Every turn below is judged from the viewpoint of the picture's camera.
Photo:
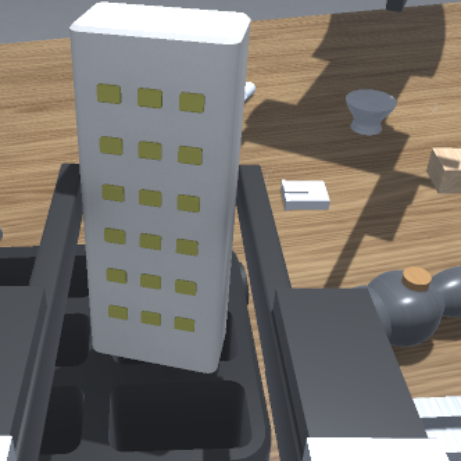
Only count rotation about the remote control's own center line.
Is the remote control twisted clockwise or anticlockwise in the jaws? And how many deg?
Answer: 14 deg clockwise
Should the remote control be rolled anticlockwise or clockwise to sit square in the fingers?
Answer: anticlockwise
